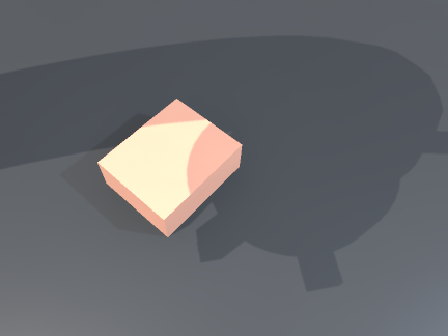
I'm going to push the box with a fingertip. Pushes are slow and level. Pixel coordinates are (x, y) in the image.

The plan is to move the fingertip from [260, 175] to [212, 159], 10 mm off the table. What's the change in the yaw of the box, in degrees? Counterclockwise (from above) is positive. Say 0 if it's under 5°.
22

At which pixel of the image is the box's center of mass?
[172, 164]
